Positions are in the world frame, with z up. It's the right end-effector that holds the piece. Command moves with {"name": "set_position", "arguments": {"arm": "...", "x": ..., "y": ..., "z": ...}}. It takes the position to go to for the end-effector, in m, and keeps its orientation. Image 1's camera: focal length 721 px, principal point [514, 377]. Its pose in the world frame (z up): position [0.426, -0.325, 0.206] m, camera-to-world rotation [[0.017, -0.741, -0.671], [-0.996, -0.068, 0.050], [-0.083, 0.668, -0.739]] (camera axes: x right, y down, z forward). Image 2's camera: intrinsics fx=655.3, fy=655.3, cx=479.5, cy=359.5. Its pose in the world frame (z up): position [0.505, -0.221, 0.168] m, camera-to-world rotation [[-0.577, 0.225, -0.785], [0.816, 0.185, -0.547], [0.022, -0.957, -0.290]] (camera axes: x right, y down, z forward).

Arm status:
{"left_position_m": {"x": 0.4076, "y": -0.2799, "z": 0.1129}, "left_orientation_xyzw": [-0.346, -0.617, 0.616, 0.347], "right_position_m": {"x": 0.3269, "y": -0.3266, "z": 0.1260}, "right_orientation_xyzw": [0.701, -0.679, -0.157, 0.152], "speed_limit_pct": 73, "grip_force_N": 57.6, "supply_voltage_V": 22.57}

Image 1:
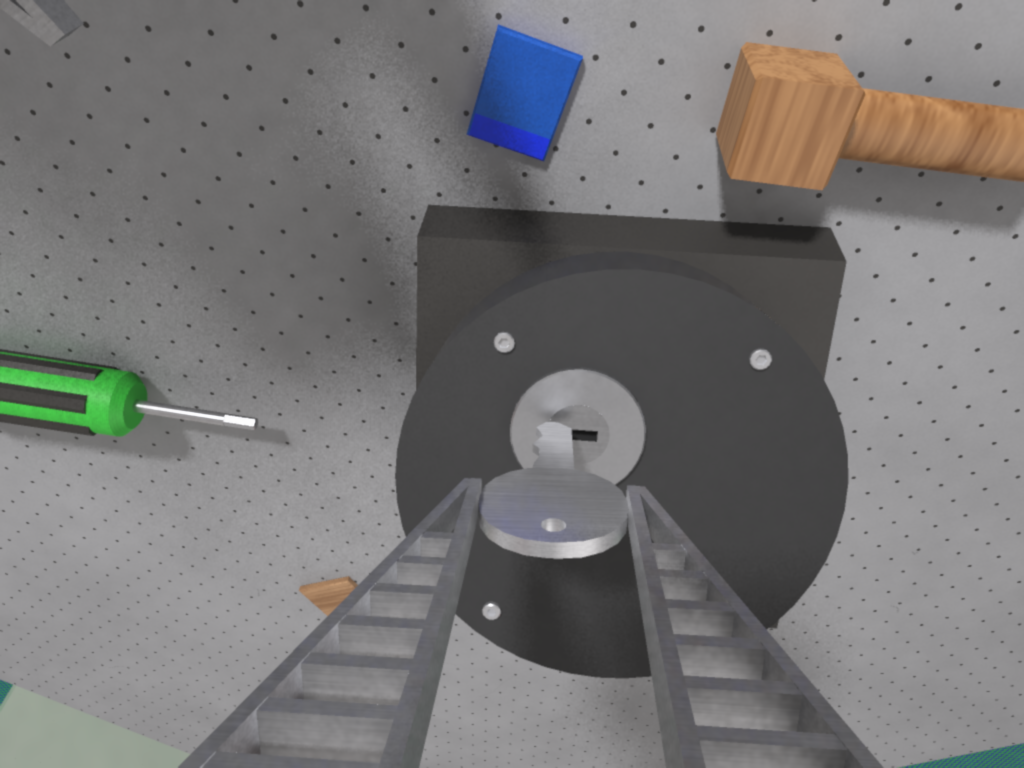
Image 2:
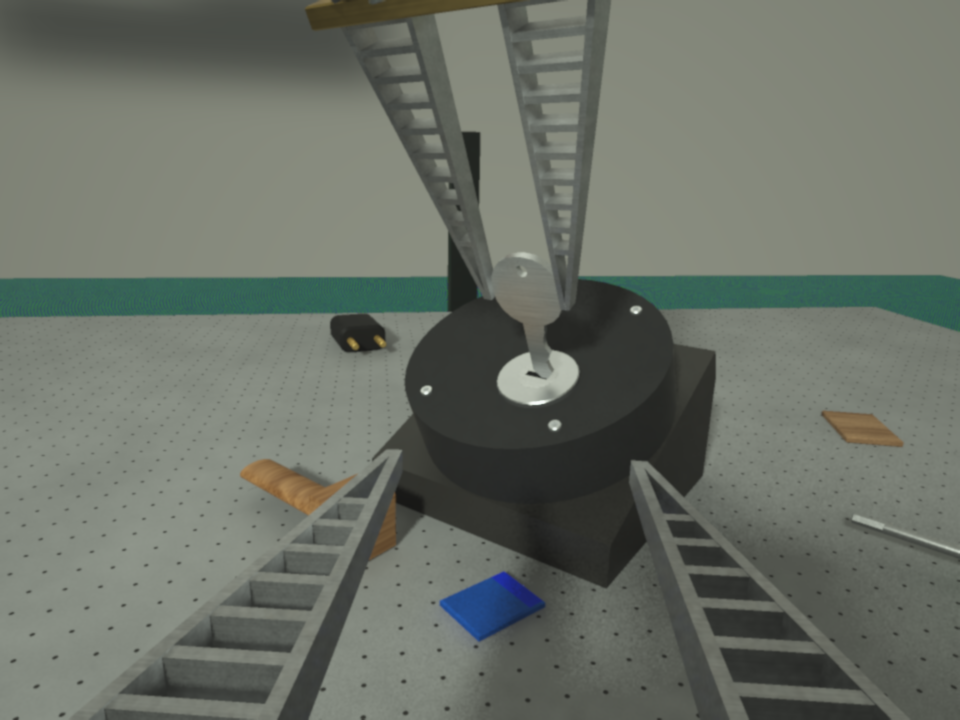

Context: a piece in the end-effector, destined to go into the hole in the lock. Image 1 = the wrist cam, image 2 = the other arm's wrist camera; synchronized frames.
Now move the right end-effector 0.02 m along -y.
{"name": "set_position", "arguments": {"arm": "right", "x": 0.3269, "y": -0.3466, "z": 0.1260}}

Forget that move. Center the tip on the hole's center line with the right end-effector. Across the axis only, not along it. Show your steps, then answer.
Now at {"x": 0.3269, "y": -0.3266, "z": 0.1260}
Move by {"x": -0.0027, "y": -0.0058, "z": 0.0012}
x: 0.3269 - 0.0027 = 0.3242
y: -0.3266 - 0.0058 = -0.3324
z: 0.1260 + 0.0012 = 0.1272
=> {"name": "set_position", "arguments": {"arm": "right", "x": 0.3242, "y": -0.3324, "z": 0.1272}}
